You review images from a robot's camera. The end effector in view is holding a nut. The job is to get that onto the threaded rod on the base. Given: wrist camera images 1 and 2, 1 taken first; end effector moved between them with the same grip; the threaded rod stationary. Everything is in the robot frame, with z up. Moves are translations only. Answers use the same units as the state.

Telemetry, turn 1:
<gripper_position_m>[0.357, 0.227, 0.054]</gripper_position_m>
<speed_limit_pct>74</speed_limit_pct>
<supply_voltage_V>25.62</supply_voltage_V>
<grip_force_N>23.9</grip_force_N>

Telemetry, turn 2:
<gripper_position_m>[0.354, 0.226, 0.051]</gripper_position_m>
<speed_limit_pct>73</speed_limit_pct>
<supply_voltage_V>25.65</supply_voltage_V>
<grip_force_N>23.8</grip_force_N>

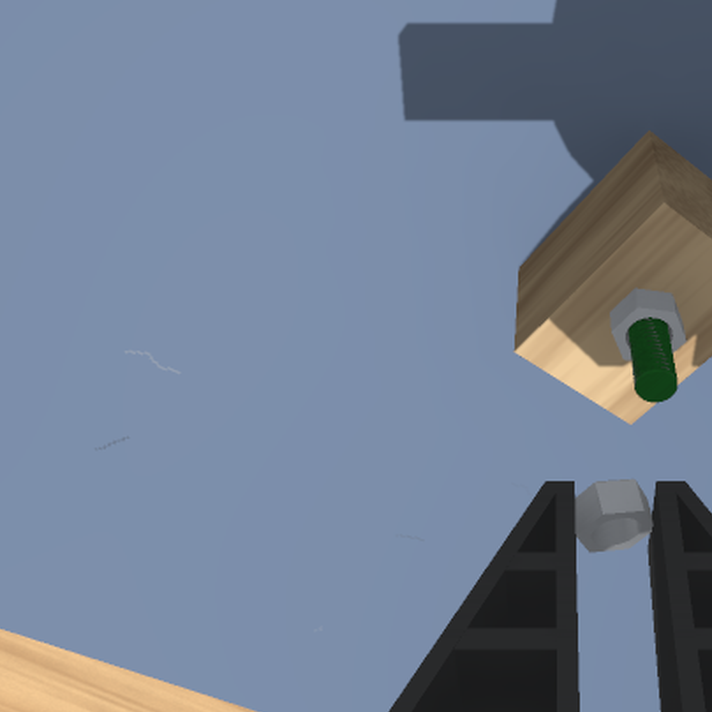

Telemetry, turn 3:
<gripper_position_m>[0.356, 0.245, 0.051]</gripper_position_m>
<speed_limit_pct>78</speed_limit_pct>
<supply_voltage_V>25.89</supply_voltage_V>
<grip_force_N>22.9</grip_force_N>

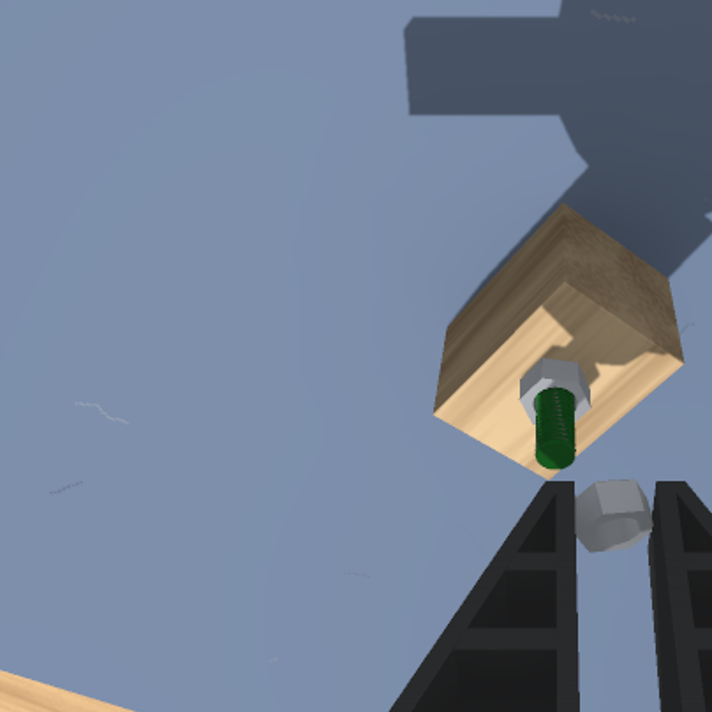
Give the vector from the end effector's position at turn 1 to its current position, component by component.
[-0.001, 0.018, -0.003]

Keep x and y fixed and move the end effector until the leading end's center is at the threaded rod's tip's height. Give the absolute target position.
[0.356, 0.245, 0.043]
